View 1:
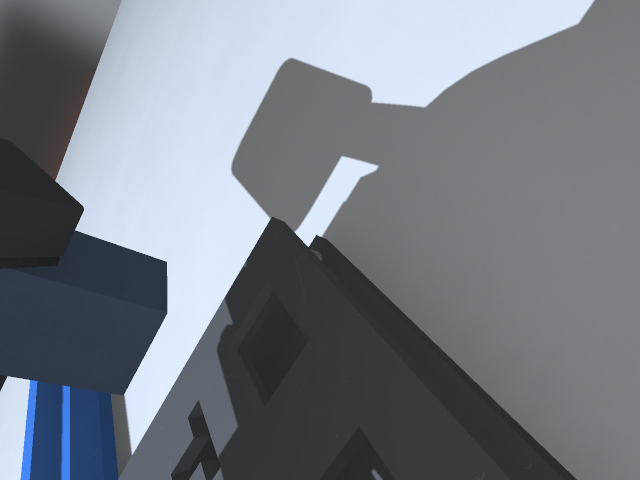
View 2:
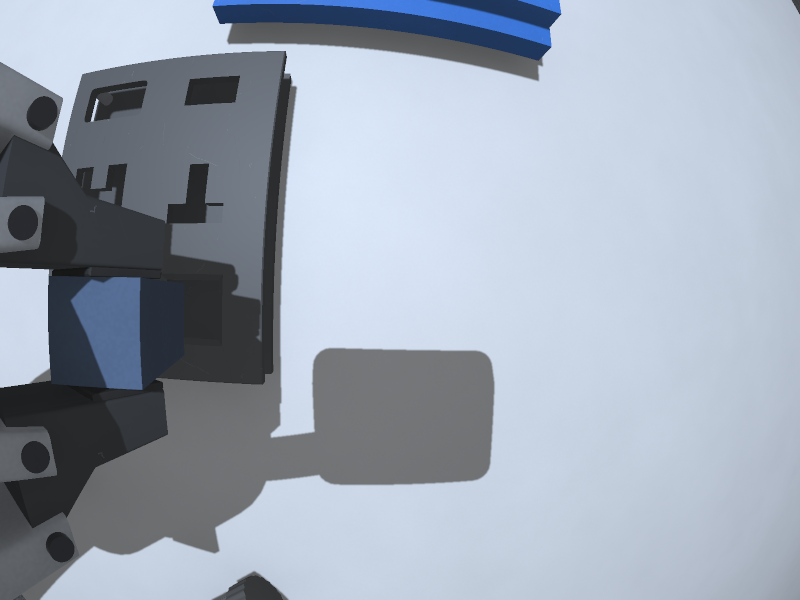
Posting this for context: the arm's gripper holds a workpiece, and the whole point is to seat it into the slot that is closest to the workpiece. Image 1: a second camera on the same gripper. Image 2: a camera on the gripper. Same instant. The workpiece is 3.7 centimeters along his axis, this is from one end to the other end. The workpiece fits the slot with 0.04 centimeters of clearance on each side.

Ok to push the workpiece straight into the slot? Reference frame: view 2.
No. Tilt the workpiece's tail end 11° away from the camera, pivoting on its tip. Shift the workpiece 1 mm up in the image. Then guide it straight in.
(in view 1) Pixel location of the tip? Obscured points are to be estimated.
[147, 323]
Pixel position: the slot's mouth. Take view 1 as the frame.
[263, 345]
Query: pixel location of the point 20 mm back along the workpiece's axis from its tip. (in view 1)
[20, 290]
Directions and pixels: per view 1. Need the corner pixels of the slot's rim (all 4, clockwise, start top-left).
[267, 289], [301, 340], [258, 406], [231, 348]
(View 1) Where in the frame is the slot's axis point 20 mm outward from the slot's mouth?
[181, 333]
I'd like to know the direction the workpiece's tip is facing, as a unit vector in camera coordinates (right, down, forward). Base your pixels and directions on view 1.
[0.80, 0.36, 0.48]
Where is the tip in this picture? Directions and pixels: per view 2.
[151, 318]
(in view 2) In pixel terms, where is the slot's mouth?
[189, 309]
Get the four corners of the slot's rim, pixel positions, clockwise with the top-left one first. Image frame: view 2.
[164, 279], [217, 280], [216, 340], [164, 337]
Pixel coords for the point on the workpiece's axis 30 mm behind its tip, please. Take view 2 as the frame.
[107, 328]
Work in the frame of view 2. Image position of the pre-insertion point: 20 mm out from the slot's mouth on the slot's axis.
[162, 313]
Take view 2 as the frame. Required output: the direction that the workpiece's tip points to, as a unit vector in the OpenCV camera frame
[-0.34, -0.01, 0.94]
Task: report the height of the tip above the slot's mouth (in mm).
27 mm
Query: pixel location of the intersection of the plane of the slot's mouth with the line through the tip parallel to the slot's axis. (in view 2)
[189, 312]
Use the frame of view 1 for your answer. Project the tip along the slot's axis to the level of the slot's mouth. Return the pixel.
[265, 341]
